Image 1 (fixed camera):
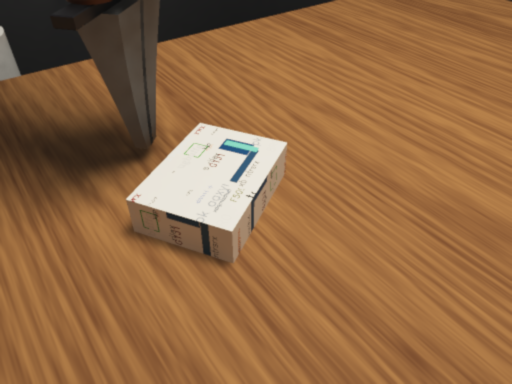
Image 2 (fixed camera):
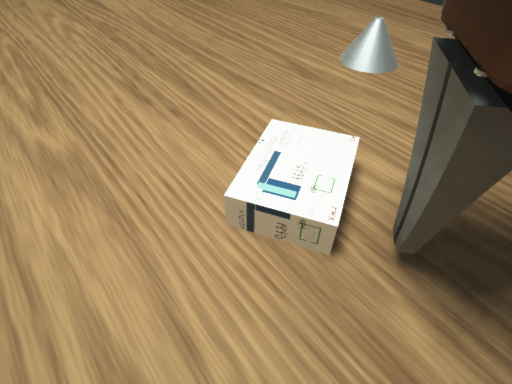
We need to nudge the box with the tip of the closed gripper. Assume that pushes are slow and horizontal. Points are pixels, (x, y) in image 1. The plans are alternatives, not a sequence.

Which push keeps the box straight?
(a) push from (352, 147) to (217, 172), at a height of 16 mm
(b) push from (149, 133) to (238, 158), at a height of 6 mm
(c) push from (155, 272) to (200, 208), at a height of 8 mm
(c)

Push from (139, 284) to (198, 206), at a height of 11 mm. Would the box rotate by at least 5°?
No.

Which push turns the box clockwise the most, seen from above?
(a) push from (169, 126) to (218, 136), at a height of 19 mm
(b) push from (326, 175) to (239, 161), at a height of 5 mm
(a)
